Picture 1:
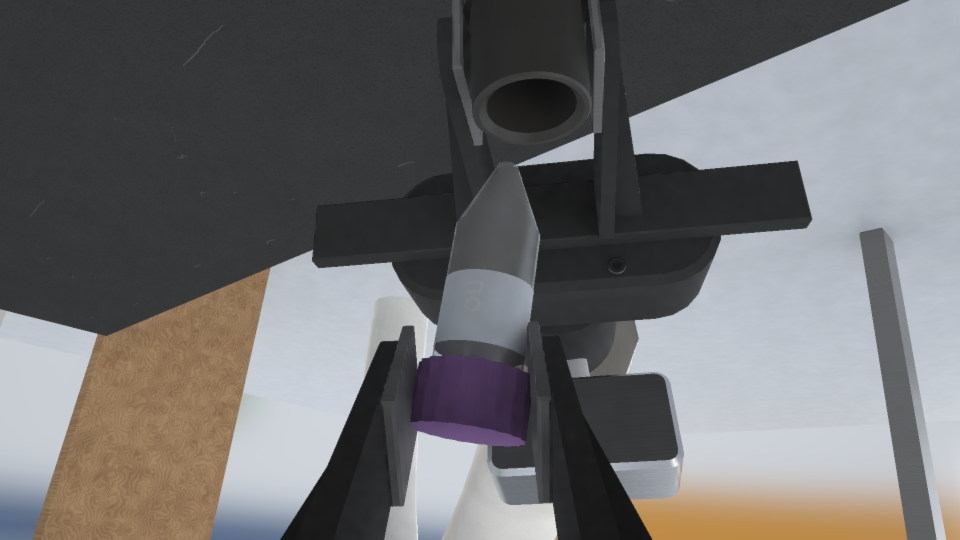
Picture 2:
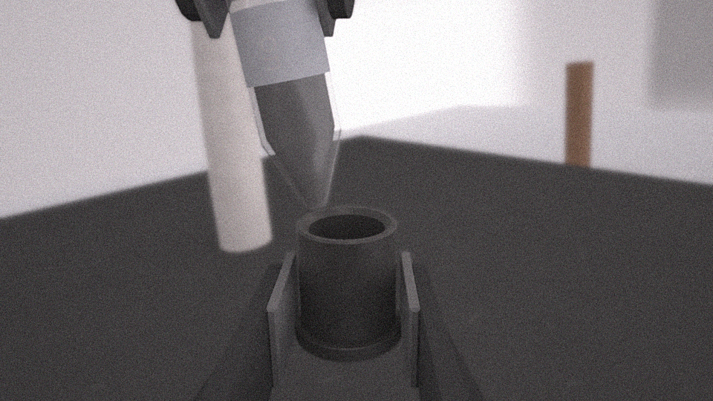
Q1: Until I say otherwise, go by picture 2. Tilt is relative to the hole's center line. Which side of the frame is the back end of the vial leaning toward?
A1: Left
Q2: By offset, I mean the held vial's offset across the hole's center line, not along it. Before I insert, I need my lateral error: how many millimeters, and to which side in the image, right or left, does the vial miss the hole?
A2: 5.6 mm, left
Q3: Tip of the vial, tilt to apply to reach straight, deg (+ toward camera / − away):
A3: -2°
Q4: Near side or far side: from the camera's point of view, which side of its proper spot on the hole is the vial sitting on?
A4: Near side
